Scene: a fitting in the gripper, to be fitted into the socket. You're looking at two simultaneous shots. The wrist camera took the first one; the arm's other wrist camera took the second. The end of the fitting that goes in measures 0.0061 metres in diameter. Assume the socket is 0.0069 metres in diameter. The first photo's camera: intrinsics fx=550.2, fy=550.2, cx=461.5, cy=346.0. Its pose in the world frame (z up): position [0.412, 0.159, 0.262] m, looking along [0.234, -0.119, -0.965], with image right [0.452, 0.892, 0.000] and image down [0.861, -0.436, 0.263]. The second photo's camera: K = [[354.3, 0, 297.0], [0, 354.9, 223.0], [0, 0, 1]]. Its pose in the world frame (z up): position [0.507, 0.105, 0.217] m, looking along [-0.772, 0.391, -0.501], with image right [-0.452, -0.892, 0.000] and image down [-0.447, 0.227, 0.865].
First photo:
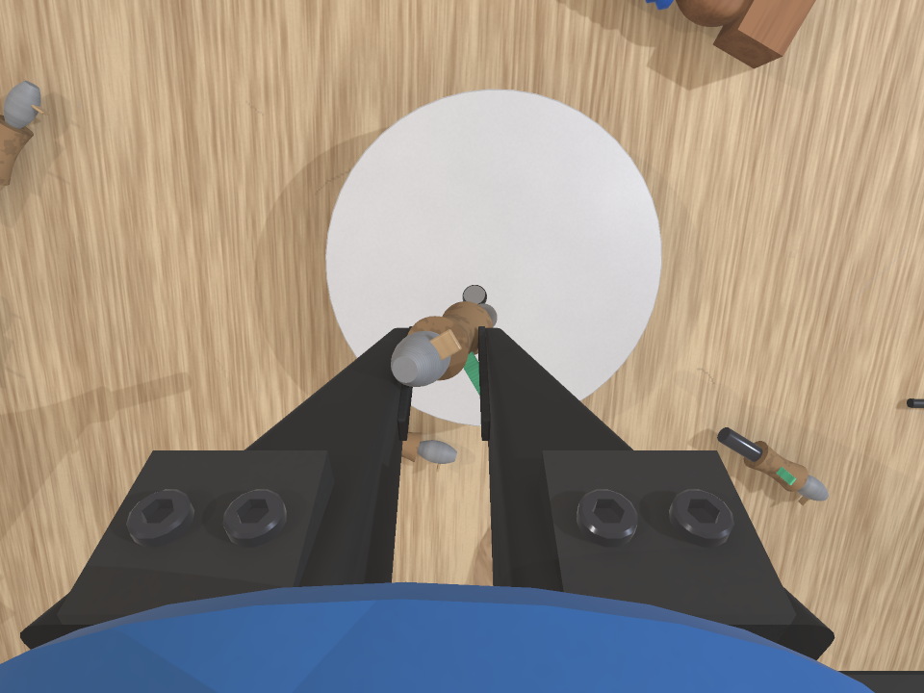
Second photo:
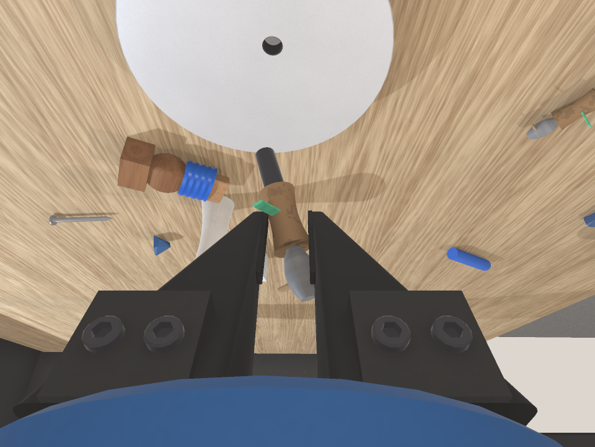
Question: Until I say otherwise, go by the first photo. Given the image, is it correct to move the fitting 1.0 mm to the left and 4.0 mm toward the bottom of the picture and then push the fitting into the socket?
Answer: Not yet. Swing the fitting's rear end 16° to the right and 3° toward the bottom of the picture, pivoting on its tip. Then make that move, and slide it straight in.
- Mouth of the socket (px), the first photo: (474, 296)
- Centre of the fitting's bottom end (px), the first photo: (484, 317)
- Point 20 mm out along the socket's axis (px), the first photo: (476, 309)
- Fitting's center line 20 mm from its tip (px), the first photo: (458, 333)
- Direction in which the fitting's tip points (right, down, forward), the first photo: [0.27, -0.21, 0.94]
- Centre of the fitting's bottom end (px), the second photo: (264, 153)
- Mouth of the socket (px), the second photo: (272, 46)
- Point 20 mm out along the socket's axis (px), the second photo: (270, 82)
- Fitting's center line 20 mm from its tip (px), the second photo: (281, 207)
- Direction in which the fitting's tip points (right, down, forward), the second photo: [-0.27, -0.86, 0.44]
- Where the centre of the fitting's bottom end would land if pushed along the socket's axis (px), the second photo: (270, 56)
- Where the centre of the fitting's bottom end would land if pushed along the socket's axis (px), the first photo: (477, 283)
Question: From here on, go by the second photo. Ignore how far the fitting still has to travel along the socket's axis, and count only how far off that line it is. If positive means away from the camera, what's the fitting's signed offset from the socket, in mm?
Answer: +4.1 mm
